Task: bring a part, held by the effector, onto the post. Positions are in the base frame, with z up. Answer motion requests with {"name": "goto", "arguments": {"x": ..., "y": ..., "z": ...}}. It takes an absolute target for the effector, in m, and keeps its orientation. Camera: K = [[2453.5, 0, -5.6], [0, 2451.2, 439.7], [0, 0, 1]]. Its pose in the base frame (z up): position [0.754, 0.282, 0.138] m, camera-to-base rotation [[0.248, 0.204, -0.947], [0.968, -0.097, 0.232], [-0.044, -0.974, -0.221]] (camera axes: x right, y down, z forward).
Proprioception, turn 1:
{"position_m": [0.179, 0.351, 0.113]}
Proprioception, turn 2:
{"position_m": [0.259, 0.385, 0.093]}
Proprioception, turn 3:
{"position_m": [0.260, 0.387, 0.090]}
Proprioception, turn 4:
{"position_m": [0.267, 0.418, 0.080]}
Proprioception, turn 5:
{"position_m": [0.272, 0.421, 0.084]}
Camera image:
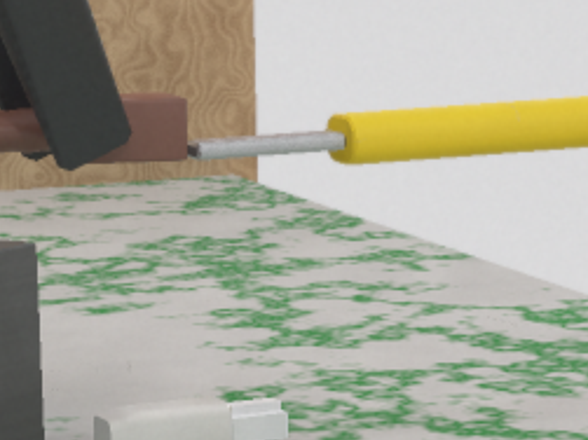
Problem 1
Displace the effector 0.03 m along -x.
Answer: {"name": "goto", "arguments": {"x": 0.242, "y": 0.421, "z": 0.084}}

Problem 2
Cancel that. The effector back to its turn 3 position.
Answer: {"name": "goto", "arguments": {"x": 0.260, "y": 0.387, "z": 0.090}}
